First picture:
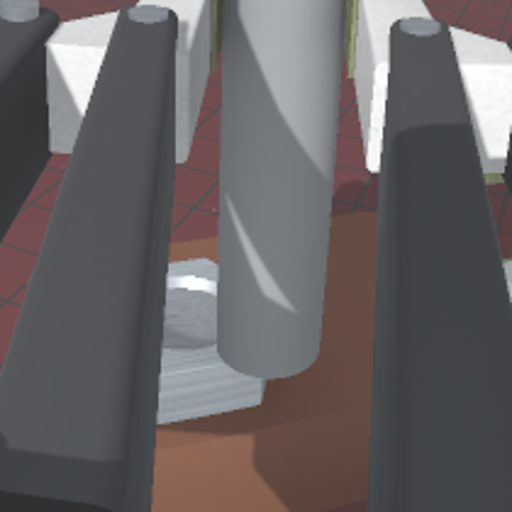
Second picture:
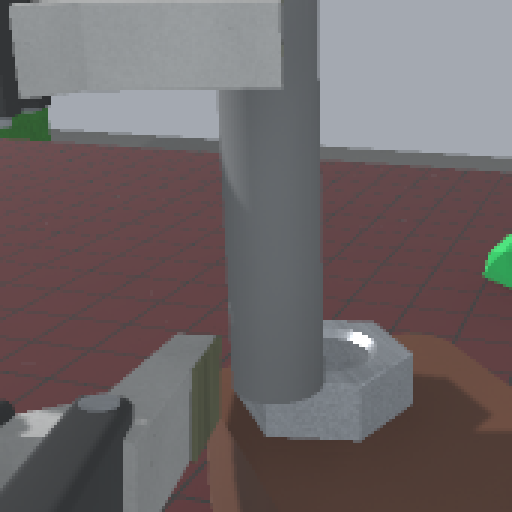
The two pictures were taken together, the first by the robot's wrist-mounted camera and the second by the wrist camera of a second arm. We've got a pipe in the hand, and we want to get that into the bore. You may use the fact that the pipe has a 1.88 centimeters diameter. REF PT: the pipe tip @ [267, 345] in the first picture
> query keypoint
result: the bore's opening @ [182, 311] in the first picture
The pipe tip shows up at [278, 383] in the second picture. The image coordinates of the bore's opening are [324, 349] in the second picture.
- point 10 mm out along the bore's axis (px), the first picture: [182, 270]
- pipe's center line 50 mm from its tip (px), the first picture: [280, 106]
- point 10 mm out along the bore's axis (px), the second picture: [323, 307]
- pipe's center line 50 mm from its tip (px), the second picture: [270, 140]
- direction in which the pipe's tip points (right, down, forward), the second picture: [0.00, 0.95, 0.32]
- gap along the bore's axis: 0.2 mm
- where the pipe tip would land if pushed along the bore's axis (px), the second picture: [278, 383]
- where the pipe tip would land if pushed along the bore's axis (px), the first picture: [267, 346]
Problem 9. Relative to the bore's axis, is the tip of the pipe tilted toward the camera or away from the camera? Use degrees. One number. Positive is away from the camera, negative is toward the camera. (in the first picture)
0.0
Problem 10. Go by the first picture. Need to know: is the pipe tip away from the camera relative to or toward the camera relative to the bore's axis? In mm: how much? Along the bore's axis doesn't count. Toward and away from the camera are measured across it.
toward, 10.0 mm
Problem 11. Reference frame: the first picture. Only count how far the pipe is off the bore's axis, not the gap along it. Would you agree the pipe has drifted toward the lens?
Yes
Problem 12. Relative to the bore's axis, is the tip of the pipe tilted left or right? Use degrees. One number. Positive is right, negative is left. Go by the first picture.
0.0
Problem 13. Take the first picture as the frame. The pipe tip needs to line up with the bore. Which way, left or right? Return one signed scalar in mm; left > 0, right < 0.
16.1
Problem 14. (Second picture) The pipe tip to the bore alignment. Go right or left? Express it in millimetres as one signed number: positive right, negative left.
9.8
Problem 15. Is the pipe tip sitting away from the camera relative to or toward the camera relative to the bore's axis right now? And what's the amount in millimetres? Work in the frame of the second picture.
toward, 16.2 mm
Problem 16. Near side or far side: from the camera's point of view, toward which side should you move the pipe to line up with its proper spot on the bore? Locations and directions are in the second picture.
Far side
